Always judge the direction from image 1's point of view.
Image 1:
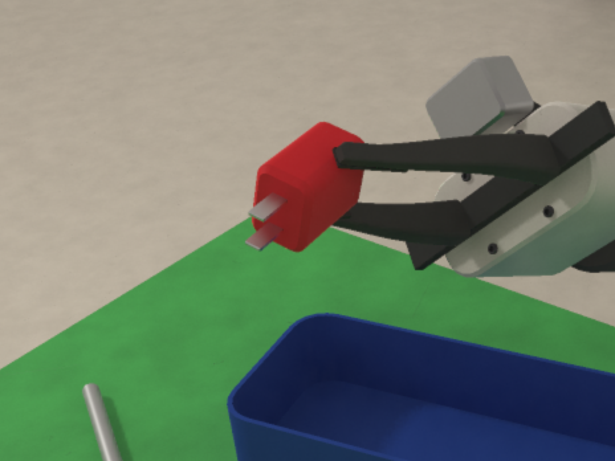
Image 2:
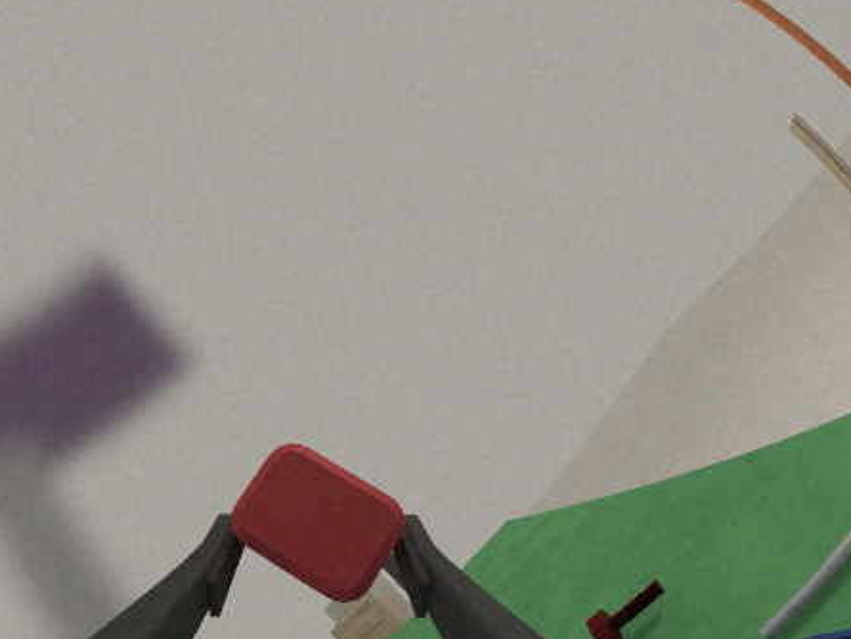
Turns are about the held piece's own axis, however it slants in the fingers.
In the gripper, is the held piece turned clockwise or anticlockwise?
Anticlockwise

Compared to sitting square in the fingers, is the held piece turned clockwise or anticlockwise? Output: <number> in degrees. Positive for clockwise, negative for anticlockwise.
-31.7
